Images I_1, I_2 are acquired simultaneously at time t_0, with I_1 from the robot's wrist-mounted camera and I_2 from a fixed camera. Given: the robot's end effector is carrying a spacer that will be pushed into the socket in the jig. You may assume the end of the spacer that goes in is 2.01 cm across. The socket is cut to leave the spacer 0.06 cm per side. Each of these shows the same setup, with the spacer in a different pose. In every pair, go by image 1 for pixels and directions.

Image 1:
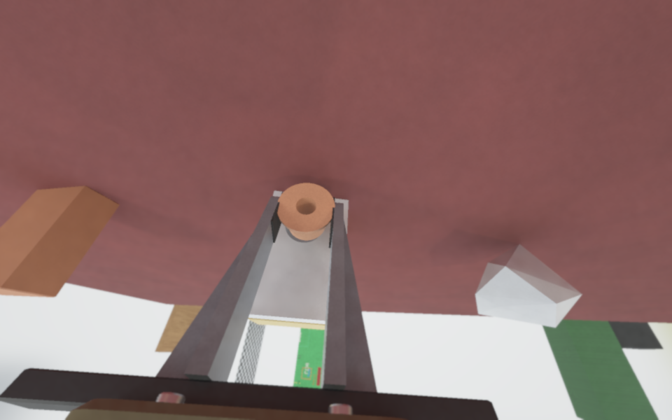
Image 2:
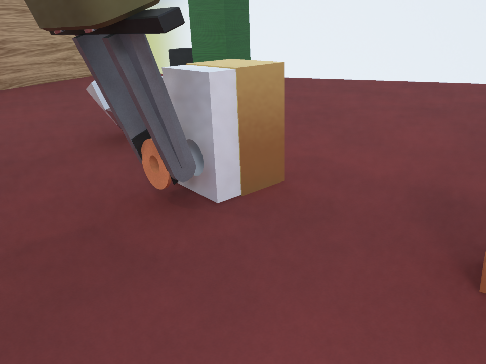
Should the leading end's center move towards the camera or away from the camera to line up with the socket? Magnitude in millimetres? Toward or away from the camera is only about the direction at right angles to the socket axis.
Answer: away, 1.7 mm

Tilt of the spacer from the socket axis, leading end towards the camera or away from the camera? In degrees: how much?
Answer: away, 0.1°

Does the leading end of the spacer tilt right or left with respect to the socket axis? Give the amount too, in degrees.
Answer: right, 2.8°
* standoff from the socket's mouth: 5.8 mm

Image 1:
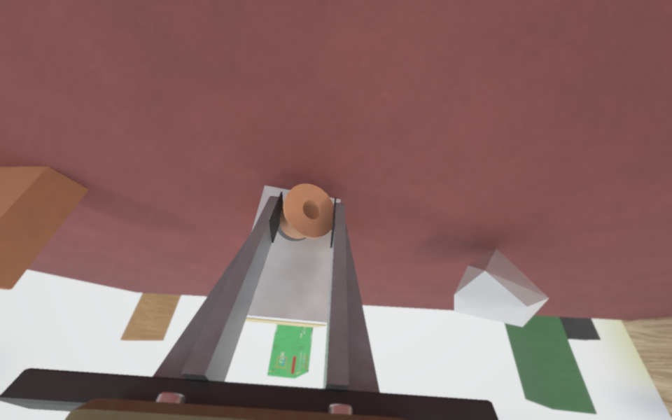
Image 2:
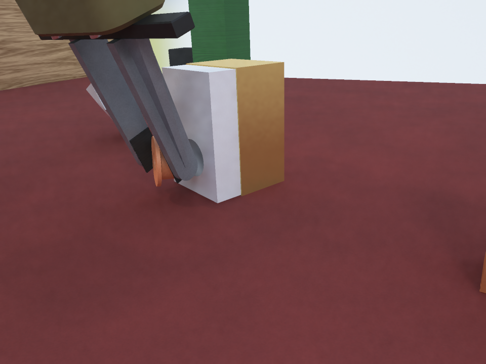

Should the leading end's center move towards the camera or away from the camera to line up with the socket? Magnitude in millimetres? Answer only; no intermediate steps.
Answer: away, 0.1 mm

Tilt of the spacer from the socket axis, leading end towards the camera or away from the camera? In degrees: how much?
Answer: away, 4.0°

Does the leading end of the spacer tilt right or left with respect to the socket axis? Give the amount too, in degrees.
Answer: left, 21.4°
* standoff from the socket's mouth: 3.9 mm

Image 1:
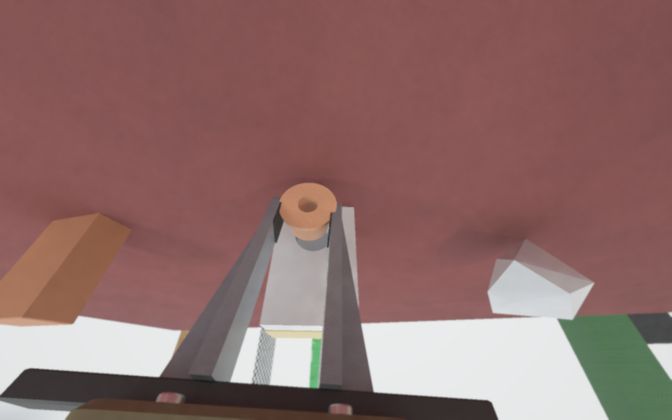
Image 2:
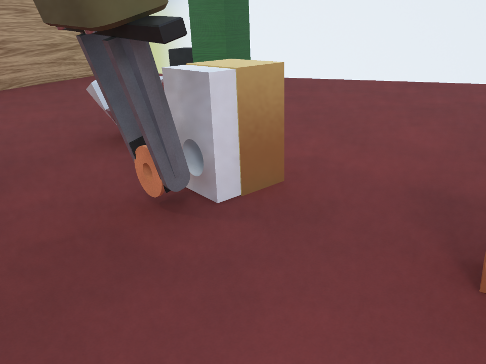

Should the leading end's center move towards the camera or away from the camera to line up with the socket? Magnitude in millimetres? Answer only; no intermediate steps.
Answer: away, 0.1 mm

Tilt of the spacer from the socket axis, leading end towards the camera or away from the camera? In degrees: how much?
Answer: towards, 1.3°

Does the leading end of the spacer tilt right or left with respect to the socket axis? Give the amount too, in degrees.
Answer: right, 2.0°
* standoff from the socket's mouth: 11.6 mm

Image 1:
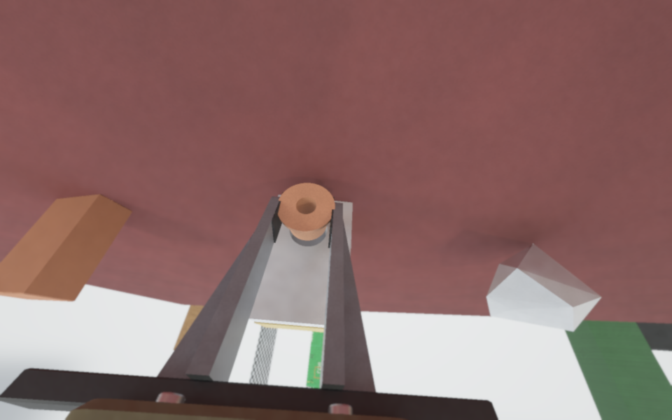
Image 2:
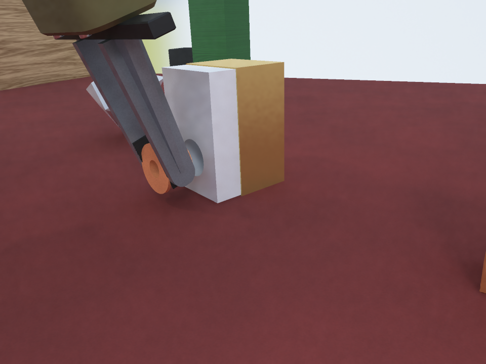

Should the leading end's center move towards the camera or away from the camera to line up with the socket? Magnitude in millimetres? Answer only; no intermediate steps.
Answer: 0.0 mm

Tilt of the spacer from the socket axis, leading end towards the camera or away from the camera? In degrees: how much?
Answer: towards, 1.3°

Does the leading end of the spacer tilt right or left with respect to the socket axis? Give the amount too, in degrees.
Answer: right, 1.6°
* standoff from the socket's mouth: 6.7 mm

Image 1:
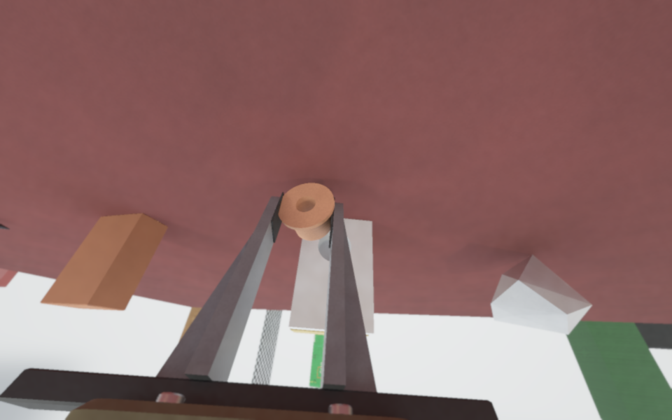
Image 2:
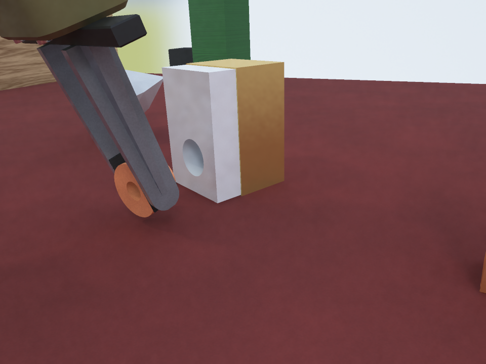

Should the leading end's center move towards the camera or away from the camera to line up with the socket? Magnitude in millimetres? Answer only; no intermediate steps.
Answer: towards, 0.2 mm

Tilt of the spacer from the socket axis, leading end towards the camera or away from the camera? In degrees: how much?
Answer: towards, 5.6°

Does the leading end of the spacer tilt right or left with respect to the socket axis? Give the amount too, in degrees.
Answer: right, 13.4°
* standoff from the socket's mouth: 27.1 mm

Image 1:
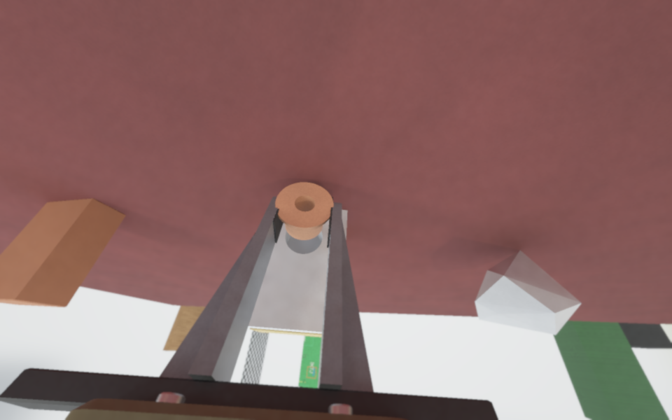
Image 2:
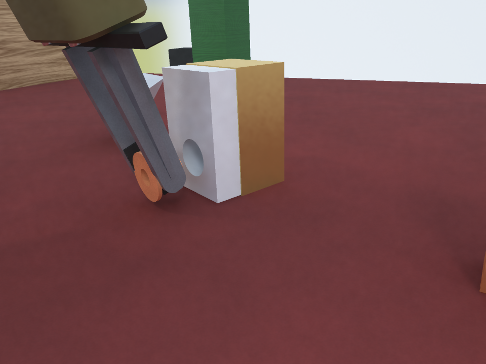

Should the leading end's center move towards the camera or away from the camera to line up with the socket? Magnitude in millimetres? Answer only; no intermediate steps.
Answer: towards, 2.0 mm

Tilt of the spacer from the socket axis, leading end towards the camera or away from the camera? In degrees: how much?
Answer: towards, 5.6°

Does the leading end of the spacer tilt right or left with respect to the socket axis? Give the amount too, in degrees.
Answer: left, 1.9°
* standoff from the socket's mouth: 12.1 mm
